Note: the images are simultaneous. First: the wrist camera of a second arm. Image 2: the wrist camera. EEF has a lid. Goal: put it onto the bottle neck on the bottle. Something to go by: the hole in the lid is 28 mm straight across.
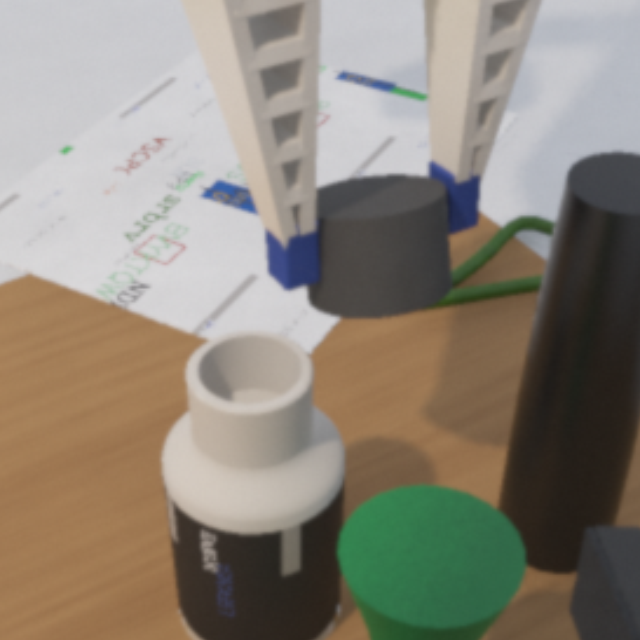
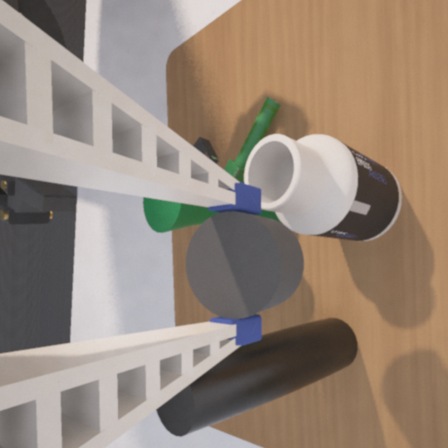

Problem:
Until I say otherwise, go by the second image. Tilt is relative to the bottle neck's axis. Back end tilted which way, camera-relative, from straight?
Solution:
Toward the camera.
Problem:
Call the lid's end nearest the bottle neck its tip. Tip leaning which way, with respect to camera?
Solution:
Away from the camera.
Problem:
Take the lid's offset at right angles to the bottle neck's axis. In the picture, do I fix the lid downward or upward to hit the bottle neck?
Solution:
Fix it upward in the picture.
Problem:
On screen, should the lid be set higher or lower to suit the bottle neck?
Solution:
higher
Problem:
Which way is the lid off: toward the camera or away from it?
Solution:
Toward the camera, 9 mm.
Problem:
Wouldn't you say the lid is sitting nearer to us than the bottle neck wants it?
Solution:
Yes
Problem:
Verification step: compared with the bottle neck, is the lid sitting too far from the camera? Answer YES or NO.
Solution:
NO
